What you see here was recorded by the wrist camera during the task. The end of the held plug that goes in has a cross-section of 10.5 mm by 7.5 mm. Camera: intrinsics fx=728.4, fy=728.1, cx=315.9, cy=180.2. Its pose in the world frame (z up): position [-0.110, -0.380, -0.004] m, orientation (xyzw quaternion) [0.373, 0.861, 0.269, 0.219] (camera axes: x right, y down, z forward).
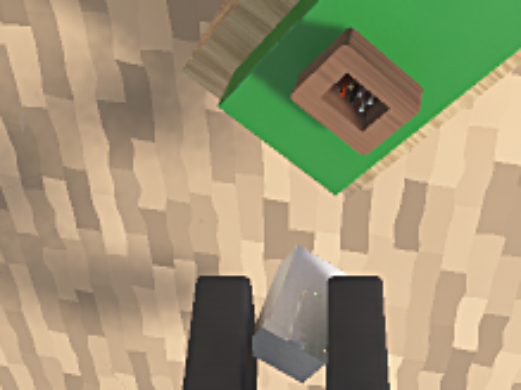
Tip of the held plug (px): (312, 269)
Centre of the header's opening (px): (354, 103)
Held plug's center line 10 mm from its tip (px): (298, 311)
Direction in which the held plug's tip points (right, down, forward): [0.24, -0.63, 0.74]
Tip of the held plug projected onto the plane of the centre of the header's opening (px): (335, 177)
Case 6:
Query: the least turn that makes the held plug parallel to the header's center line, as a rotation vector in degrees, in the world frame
[-2, -3, 0]
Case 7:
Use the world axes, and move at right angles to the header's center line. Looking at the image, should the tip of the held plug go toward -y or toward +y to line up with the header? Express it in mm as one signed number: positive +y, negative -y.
-9.4
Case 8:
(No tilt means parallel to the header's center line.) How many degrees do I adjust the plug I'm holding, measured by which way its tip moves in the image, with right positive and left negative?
-4°
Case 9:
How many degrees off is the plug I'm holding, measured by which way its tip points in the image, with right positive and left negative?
4°
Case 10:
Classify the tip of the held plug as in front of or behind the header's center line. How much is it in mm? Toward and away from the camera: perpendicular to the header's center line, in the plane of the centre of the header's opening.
Behind, 19.1 mm
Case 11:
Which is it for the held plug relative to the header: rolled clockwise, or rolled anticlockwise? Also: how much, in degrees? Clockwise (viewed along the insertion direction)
Anticlockwise, 9 deg
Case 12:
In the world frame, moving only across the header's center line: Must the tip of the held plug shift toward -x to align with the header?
Yes
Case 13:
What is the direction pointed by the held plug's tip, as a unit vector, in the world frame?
[-0.06, 0.04, -1.00]
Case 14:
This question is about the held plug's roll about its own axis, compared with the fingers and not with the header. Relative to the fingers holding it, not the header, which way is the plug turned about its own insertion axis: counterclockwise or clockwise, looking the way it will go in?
Clockwise
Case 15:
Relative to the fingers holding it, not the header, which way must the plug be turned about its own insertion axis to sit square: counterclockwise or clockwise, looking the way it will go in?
Counterclockwise
